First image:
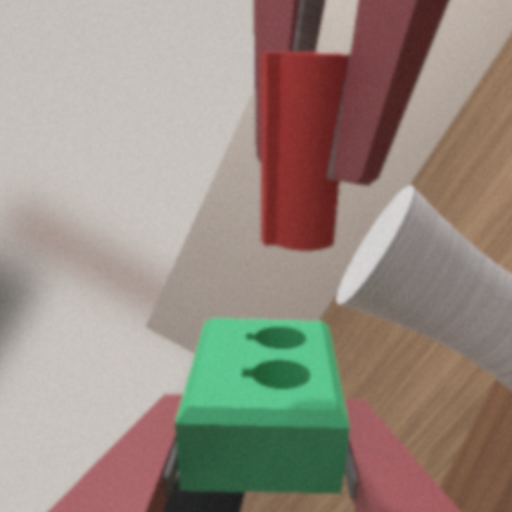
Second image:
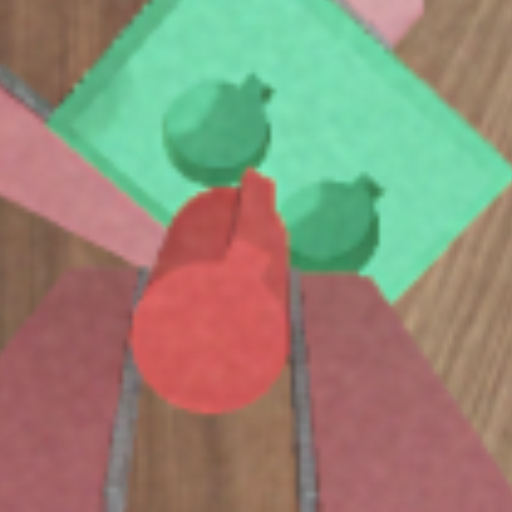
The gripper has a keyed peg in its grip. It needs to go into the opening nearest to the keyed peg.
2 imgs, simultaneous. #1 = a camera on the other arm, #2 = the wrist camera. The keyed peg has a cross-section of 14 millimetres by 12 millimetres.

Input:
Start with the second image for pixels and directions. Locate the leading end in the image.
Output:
[227, 246]
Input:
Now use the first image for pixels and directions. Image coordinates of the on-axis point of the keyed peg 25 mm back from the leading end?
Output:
[311, 89]
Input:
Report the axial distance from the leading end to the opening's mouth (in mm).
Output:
27 mm
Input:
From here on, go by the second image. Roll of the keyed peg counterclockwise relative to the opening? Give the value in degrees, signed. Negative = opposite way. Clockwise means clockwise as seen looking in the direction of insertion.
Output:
17
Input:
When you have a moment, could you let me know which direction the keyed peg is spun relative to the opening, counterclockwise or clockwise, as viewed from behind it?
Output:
Counterclockwise
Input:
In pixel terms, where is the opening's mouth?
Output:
[216, 134]
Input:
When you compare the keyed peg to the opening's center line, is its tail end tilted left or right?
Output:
left
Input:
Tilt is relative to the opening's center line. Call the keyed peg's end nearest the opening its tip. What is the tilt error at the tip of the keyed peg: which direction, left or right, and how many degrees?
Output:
Right, 2°
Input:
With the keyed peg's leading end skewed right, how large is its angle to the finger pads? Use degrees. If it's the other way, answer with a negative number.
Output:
2
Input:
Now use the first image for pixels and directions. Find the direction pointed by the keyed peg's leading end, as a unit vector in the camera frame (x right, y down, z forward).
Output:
[-0.02, 0.83, 0.56]
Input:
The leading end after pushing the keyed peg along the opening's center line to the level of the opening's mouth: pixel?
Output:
[295, 362]
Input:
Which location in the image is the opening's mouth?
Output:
[281, 373]
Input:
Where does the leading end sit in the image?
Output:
[302, 240]
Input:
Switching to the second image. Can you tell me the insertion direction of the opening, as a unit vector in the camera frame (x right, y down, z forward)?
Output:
[0.00, -0.29, 0.96]
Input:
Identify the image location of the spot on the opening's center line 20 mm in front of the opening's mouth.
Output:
[212, 174]
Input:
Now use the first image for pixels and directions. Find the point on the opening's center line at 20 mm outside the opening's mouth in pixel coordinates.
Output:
[284, 282]
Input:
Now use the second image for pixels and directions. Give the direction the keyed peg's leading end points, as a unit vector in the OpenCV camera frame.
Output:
[0.03, -0.24, 0.97]
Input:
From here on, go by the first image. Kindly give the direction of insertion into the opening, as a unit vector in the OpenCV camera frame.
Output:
[-0.03, 0.86, 0.52]
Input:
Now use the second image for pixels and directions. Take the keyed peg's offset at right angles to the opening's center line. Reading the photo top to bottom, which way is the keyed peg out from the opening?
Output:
Toward the bottom
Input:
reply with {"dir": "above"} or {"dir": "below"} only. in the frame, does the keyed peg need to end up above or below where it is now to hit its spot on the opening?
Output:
{"dir": "above"}
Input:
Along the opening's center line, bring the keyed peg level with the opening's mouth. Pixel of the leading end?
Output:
[229, 183]
